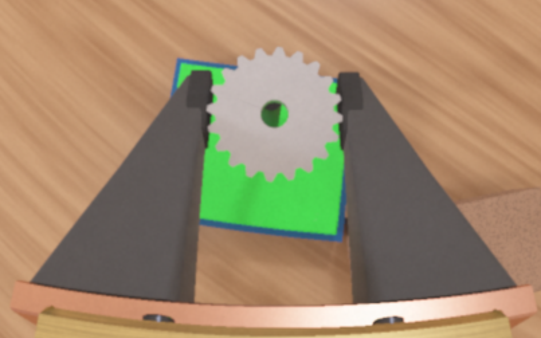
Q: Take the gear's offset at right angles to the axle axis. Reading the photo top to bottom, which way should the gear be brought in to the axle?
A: Toward the top

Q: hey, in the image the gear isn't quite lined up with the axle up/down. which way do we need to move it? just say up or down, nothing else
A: up

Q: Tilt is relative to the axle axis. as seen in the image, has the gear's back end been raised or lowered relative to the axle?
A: it's been lowered.

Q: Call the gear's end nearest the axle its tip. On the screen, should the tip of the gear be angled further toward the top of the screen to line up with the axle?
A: No

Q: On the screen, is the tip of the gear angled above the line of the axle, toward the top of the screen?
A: Yes

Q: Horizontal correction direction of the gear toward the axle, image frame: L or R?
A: L
